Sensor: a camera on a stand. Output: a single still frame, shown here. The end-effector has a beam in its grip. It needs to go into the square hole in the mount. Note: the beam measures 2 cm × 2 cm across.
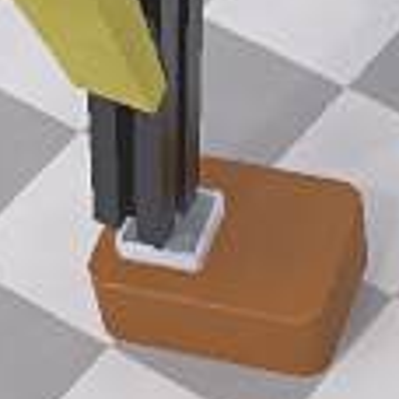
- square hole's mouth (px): (169, 217)
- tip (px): (146, 208)
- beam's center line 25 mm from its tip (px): (145, 148)
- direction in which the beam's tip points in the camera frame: [-0.10, 0.49, 0.87]
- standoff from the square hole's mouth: 8.5 mm
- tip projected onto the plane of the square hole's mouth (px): (150, 228)
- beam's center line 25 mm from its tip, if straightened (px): (131, 144)
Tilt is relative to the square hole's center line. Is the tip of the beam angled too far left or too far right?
Too far left
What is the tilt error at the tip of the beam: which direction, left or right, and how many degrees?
Left, 7°
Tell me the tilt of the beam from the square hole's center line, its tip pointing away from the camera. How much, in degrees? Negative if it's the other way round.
5
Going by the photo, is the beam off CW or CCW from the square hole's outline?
It's off 10° CW.
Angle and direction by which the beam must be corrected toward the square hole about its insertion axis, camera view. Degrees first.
10° counterclockwise
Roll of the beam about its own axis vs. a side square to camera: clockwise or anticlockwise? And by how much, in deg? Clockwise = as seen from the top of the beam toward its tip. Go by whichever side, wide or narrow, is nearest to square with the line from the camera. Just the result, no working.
clockwise, 29°
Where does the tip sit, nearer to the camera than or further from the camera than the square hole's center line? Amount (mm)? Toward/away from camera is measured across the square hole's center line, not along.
nearer, 2.5 mm
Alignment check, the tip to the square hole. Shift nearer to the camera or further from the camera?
further
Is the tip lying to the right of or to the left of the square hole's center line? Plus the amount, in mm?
left, 5.4 mm
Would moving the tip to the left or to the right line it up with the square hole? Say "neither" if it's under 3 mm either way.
right
